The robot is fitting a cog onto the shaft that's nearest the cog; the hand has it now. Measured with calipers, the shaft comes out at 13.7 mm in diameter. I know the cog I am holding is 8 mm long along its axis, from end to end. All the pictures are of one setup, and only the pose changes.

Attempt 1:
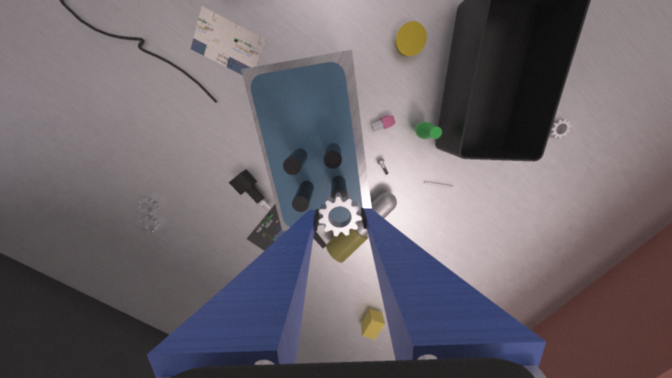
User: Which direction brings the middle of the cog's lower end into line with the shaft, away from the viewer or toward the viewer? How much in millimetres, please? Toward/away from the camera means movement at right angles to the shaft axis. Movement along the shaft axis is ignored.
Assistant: 0.0 mm
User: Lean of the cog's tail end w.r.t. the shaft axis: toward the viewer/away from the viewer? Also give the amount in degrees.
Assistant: 0 degrees
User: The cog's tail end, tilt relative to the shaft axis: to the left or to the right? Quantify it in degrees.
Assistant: 0 degrees

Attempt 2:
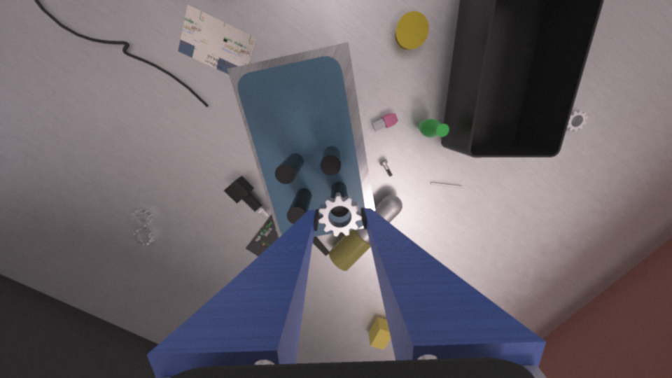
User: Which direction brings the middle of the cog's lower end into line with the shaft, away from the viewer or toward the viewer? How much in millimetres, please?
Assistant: Toward, 0.7 mm
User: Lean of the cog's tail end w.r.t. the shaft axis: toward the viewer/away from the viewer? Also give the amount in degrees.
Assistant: Toward, 2 degrees
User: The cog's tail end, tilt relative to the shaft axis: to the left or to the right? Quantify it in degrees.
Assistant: 0 degrees

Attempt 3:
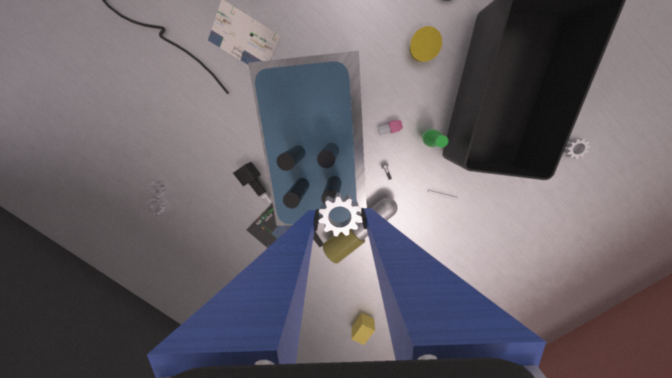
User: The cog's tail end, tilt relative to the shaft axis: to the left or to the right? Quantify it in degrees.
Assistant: Right, 4 degrees
